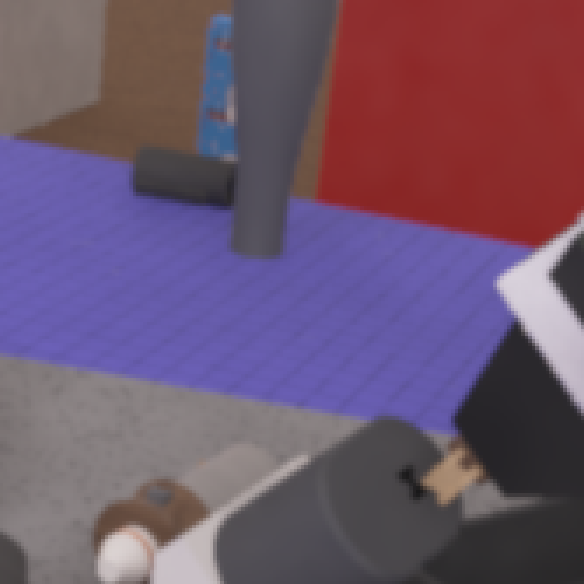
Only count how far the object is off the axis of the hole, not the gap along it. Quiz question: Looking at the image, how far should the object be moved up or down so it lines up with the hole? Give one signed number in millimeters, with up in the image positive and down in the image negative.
+3.0 mm
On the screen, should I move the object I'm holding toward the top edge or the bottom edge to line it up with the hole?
top
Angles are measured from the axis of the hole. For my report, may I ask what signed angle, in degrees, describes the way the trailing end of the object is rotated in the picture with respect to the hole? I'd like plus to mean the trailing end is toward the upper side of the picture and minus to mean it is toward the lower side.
+8.6°
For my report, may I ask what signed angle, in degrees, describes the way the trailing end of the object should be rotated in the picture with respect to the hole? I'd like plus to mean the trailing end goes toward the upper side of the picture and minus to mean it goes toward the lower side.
-8.6°
